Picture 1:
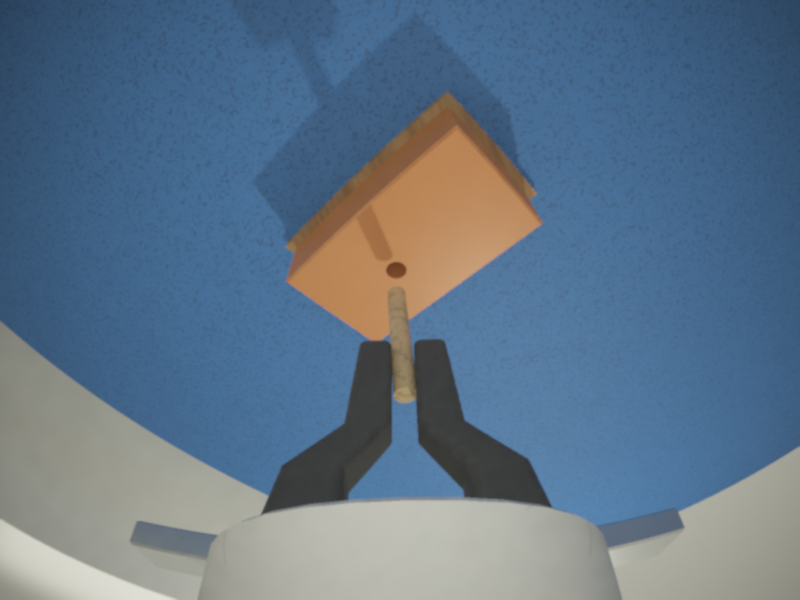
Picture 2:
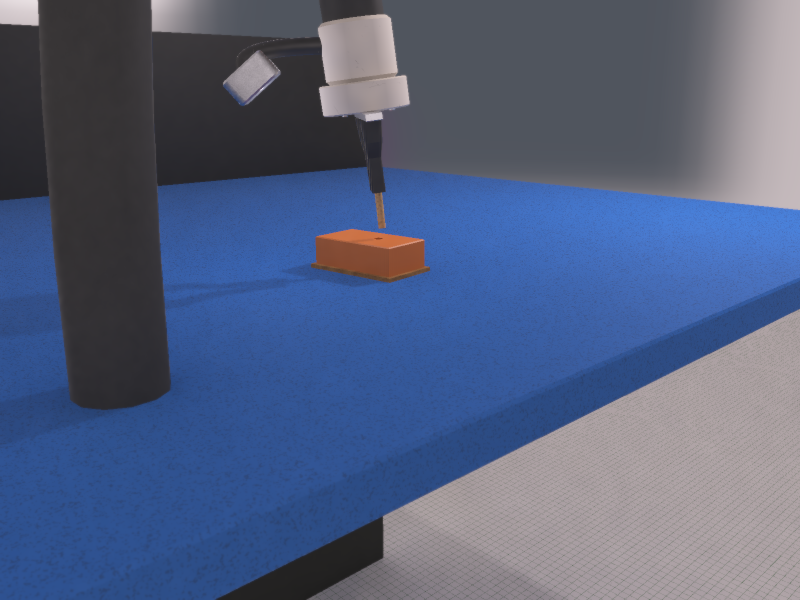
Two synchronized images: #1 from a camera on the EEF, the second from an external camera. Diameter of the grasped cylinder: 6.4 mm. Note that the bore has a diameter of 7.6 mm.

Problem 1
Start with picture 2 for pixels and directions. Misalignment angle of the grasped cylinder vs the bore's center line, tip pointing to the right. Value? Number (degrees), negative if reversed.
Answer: 5.6
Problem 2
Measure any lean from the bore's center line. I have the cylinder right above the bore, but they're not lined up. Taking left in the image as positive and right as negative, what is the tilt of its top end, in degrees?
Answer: 5.6°
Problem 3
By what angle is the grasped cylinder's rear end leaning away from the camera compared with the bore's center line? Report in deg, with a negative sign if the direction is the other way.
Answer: 2.0
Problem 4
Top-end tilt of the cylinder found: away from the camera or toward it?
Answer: The top end is tilted 2.0° away from the camera.
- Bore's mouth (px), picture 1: (396, 270)
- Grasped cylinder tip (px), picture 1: (396, 293)
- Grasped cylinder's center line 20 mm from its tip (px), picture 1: (399, 329)
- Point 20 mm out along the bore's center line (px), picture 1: (396, 306)
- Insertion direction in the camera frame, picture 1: [-0.01, -0.65, 0.76]
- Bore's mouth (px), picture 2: (378, 238)
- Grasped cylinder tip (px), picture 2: (382, 227)
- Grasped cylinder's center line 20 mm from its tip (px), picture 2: (379, 205)
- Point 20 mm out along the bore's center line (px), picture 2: (378, 215)
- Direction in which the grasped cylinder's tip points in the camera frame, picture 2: [0.10, 0.97, 0.23]
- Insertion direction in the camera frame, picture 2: [0.00, 0.96, 0.27]
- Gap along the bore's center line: 9.4 mm
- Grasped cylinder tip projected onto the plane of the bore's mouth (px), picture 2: (382, 238)
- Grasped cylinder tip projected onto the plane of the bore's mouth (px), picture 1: (396, 277)
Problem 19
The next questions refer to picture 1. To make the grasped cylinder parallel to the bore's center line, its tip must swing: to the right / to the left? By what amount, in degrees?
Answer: Right, 2.5 degrees
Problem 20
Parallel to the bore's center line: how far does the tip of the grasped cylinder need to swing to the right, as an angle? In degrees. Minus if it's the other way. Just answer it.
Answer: 2.5
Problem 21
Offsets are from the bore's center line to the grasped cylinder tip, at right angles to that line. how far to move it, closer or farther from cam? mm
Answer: closer, 3.5 mm
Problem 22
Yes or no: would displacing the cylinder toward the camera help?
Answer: Yes
